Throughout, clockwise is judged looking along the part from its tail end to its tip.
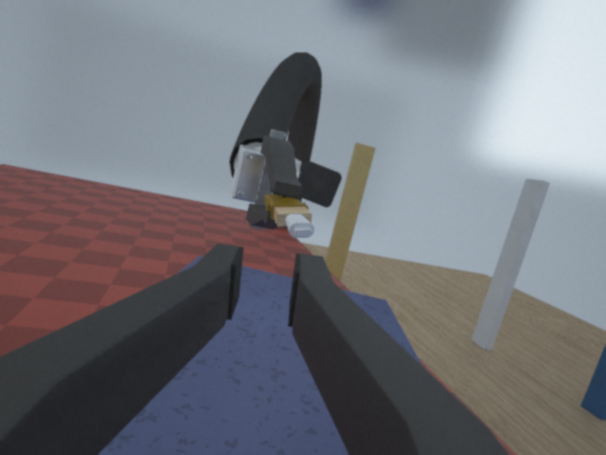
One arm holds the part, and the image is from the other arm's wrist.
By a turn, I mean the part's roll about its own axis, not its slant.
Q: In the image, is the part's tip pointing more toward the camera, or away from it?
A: Toward

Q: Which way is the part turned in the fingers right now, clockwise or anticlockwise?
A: Clockwise

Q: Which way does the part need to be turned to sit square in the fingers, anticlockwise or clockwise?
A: Anticlockwise
